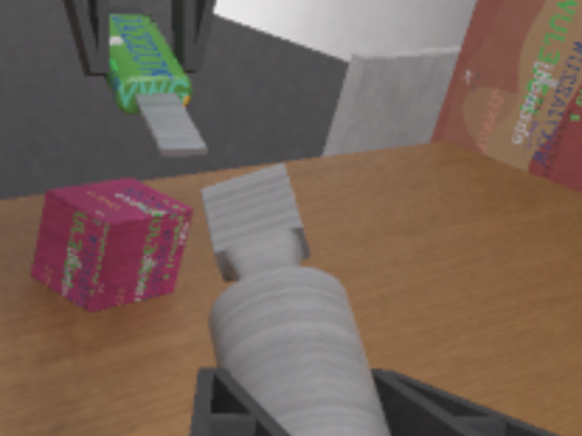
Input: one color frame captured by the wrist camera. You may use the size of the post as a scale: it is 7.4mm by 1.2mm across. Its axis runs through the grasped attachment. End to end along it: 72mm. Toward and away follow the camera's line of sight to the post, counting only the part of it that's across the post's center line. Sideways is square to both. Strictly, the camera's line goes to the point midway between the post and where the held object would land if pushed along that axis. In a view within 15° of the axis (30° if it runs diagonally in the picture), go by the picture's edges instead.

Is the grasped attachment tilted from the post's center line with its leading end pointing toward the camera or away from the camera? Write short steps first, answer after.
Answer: Leading end at (246, 190)
30 mm back along its center line: (282, 334)
If it were straight, that would be at (312, 302)
The difference has a component of 18.2 px away from the camera
At about 5.69 px/mm, that's 18.2 / 5.69 = 3.2 mm
Its rear end leans asin(3.2 / 30) = 6° that way, so its leading end points toward the camera
Answer: toward

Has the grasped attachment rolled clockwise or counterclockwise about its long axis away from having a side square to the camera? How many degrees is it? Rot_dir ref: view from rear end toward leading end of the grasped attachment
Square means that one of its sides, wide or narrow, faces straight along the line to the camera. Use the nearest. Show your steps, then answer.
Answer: Across its leading end, its midline runs from (205, 203) to (288, 177)
Square to the camera, that would run from (204, 201) to (288, 179)
So it's rolled about 4° counterclockwise
Answer: counterclockwise, 4 degrees

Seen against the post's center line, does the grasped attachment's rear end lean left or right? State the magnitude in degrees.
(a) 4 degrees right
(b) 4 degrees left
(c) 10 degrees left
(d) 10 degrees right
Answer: c

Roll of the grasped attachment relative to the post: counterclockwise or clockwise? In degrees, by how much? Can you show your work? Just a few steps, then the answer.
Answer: Across its leading end, its midline runs from (205, 203) to (288, 177)
Matched to the post, that would run from (204, 189) to (288, 191)
So it's rolled about 25° counterclockwise
Answer: counterclockwise, 25 degrees

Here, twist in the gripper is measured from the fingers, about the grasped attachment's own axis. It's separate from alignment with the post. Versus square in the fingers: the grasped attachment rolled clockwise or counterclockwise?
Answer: counterclockwise

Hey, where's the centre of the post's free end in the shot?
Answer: (184, 152)

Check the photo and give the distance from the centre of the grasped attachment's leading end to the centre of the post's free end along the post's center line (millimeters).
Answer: 14.1 mm

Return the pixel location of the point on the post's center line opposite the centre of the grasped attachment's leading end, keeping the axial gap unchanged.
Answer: (208, 196)
